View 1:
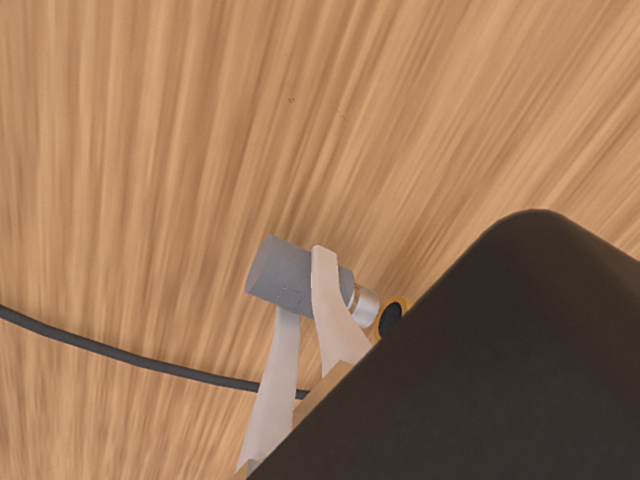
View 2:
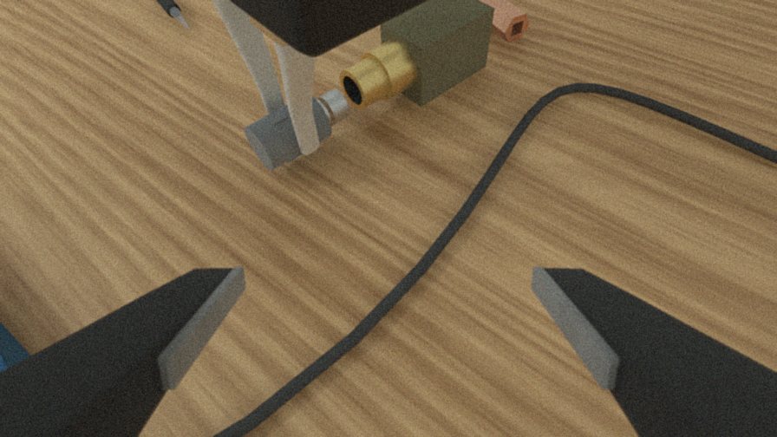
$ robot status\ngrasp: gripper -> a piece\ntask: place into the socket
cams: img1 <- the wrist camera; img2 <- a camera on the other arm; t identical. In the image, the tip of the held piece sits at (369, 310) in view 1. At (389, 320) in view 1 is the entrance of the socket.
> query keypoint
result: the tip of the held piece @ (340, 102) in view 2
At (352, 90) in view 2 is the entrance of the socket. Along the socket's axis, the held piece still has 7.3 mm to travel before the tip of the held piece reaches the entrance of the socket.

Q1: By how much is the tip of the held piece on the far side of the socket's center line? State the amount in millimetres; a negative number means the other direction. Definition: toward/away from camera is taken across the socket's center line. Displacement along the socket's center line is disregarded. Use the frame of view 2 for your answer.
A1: +0.4
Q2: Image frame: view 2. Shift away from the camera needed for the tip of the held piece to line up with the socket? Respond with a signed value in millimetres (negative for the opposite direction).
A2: -0.4
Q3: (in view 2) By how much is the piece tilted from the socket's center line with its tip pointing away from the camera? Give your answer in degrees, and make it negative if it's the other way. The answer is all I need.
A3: 0
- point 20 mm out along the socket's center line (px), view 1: (337, 298)
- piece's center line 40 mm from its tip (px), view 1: (258, 263)
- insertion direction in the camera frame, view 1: [0.87, 0.40, 0.29]
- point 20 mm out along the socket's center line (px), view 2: (313, 112)
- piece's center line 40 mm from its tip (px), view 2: (258, 149)
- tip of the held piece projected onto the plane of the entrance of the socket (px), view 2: (354, 95)
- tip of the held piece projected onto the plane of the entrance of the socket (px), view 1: (387, 318)
